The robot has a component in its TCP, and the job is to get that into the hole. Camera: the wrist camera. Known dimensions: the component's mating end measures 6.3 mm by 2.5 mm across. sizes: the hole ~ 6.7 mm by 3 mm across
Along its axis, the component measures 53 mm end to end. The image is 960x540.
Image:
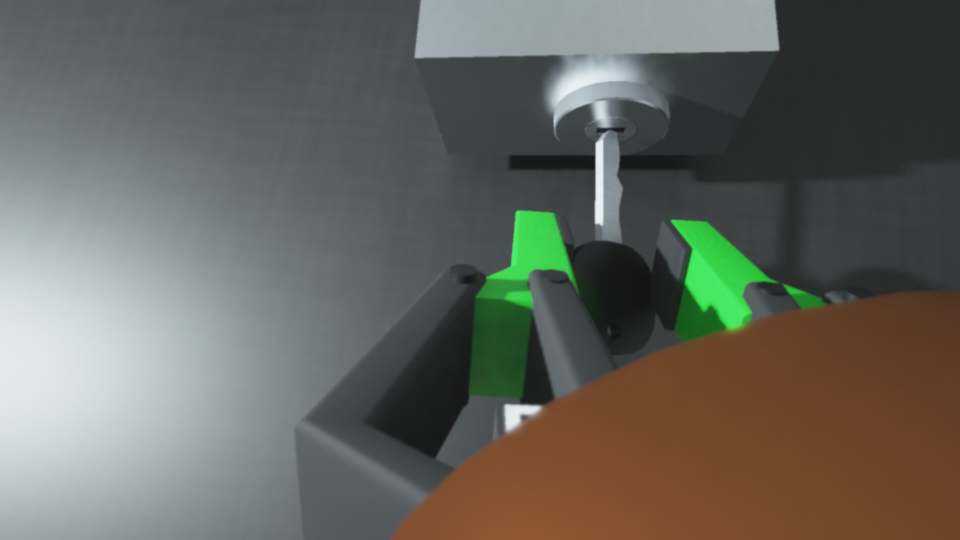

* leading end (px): (609, 132)
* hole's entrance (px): (610, 130)
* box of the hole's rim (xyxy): [596, 127, 625, 133]
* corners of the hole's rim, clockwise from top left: (596, 127), (625, 127), (624, 133), (596, 133)
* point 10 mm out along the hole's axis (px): (610, 167)
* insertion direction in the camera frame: [0.06, -0.95, 0.29]
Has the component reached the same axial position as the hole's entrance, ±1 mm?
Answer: yes
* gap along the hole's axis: 0.6 mm
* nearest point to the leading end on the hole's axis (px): (610, 132)
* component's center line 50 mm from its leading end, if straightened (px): (609, 335)
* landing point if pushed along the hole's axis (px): (609, 130)
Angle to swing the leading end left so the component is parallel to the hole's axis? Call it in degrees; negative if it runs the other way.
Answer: 0.2
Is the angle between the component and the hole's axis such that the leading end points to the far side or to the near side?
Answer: near side
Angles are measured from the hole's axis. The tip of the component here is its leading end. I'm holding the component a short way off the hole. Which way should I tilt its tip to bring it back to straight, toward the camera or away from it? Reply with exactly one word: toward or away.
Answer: away
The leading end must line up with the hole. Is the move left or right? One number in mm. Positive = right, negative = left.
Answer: 0.2
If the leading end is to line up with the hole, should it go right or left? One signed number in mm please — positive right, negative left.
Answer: 0.2
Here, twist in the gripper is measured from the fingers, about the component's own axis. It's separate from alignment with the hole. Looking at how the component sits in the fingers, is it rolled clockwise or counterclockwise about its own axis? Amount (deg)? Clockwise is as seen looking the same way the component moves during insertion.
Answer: clockwise, 28.0 degrees
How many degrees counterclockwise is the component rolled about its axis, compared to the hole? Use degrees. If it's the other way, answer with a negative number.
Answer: -36.9
